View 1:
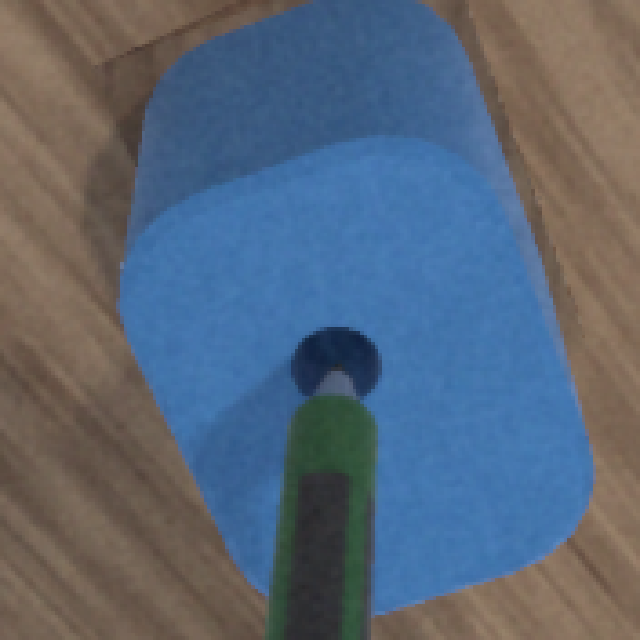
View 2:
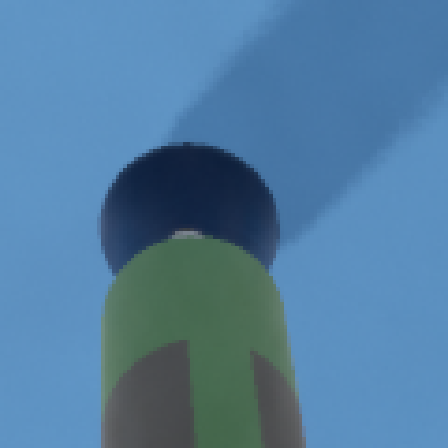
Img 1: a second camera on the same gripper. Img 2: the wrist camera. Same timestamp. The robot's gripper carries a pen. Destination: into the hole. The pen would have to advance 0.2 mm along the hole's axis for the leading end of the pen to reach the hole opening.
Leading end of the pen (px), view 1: [337, 366]
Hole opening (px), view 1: [336, 367]
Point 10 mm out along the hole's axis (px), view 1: [339, 418]
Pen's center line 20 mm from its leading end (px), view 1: [329, 473]
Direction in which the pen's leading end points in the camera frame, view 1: [0.06, -0.48, 0.88]
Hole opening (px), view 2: [189, 230]
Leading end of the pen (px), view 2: [186, 235]
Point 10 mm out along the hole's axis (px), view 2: [181, 297]
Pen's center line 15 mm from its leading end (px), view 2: [194, 339]
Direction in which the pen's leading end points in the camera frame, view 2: [-0.06, -0.42, 0.91]
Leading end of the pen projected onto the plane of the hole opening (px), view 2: [186, 234]
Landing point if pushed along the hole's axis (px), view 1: [337, 365]

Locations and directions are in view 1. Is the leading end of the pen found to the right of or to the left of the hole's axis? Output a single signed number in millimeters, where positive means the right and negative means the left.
0.2

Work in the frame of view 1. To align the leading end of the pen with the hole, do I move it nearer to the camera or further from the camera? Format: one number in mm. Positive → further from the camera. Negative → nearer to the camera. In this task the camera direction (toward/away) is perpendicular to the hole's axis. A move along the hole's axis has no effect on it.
0.2

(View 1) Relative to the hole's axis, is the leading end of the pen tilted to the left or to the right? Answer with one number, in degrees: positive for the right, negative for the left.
4

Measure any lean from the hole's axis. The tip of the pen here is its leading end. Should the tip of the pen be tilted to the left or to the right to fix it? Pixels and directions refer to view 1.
The tip should be tilted to the left.
